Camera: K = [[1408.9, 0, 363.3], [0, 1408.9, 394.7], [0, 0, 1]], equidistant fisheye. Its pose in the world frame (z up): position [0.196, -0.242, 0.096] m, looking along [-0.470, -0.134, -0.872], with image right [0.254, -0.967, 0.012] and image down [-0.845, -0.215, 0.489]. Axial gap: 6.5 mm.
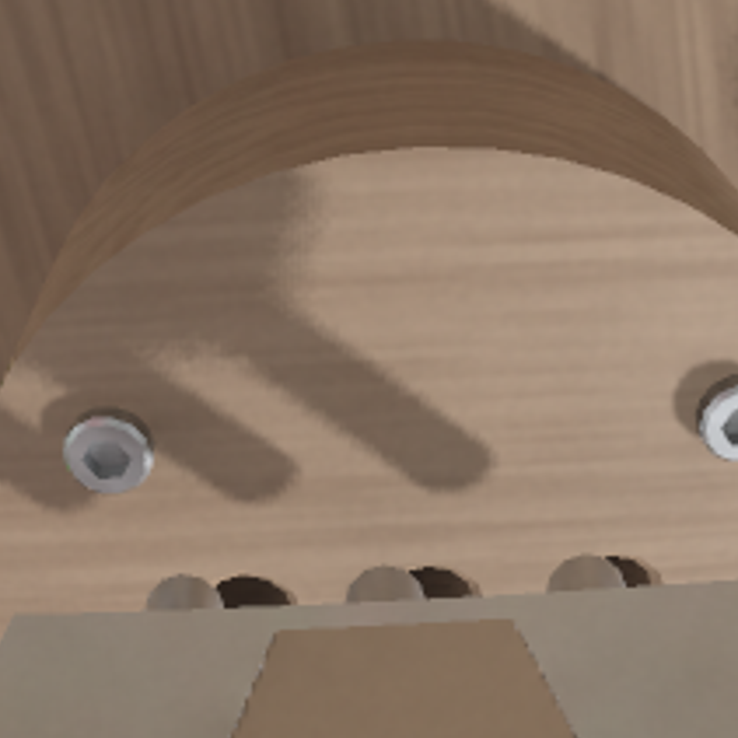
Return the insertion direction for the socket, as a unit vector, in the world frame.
[0.00, 0.00, -1.00]
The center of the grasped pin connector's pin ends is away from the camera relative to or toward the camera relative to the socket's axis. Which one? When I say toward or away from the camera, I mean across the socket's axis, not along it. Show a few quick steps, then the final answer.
Leading end at (384, 601), socket at (428, 609)
Gap along the axis ≈ 6.5 mm
Pushed straight in, it lands at (382, 539)
Its miss has a component of 73.0 px toward the camera
Scale that way ≈ 12.4 px/mm
Offset = 73.0 / 12.4 = 5.9 mm
=> toward
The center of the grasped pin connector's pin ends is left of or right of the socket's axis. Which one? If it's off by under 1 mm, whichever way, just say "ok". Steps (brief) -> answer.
Leading end at (384, 601), socket at (428, 609)
Gap along the axis ≈ 6.5 mm
Pushed straight in, it lands at (382, 539)
Its miss has a component of 42.0 px left
Scale that way ≈ 15.5 px/mm
Offset = 42.0 / 15.5 = 2.7 mm
=> left
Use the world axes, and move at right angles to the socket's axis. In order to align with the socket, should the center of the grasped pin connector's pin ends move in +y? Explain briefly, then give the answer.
Move right ≈ 2.7 mm, along [0.32, -0.95, 0.00]
Move away from the camera ≈ 5.9 mm, along [-0.95, -0.32, 0.00]
y: 2.7 × -0.95 + 5.9 × -0.32 = -4.5 mm
=> no
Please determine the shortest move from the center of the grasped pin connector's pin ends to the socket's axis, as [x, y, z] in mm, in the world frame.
[-4.7, -4.4, 0.0]
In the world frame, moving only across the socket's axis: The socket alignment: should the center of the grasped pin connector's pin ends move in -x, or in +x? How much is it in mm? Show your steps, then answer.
Move right ≈ 2.7 mm, along [0.32, -0.95, 0.00]
Move away from the camera ≈ 5.9 mm, along [-0.95, -0.32, 0.00]
x: 2.7 × 0.32 + 5.9 × -0.95 = -4.7 mm
=> 4.7 mm -x
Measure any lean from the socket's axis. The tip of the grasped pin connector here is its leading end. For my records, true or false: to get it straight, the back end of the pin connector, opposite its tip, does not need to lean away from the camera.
False
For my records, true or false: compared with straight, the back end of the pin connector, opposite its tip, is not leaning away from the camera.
True
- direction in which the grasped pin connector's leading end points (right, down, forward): [0.00, -0.29, 0.96]
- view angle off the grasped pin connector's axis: 25°
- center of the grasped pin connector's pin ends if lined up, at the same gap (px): (434, 673)
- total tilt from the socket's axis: 12°
